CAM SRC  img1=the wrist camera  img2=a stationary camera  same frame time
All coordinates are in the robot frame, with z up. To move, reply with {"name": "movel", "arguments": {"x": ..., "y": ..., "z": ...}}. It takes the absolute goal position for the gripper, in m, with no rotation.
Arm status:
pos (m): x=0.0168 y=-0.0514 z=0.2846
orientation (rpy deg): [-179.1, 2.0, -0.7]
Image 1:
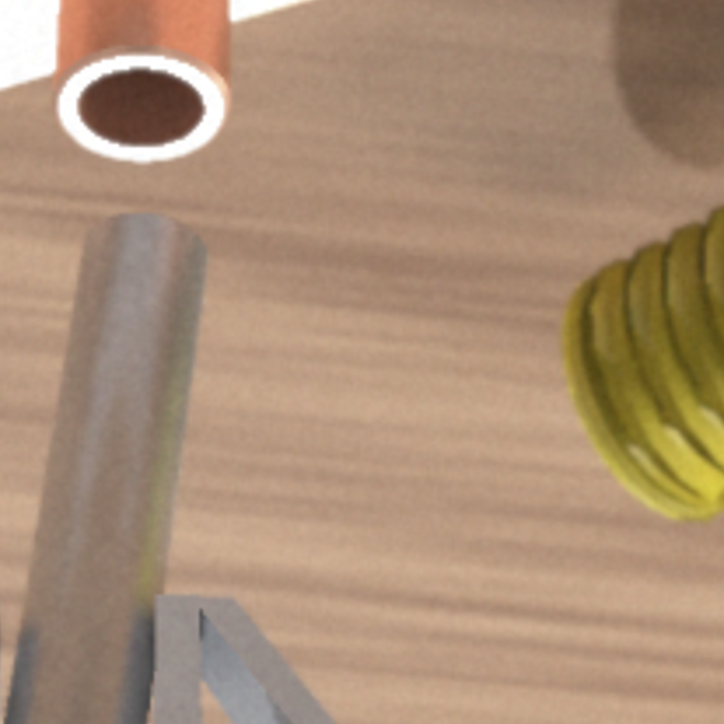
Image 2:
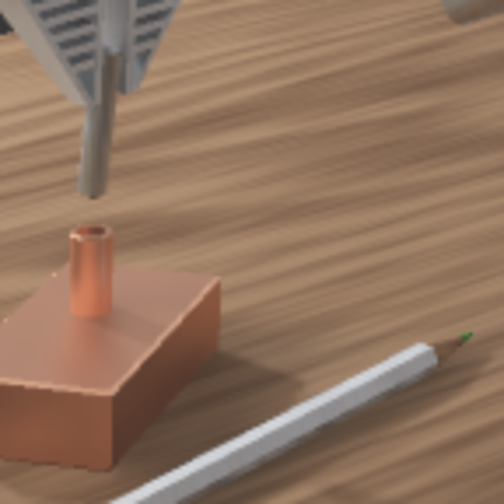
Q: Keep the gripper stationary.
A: {"name": "movel", "arguments": {"x": 0.0168, "y": -0.0514, "z": 0.2846}}
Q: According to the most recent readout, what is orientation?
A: [-179.1, 2.0, -0.7]
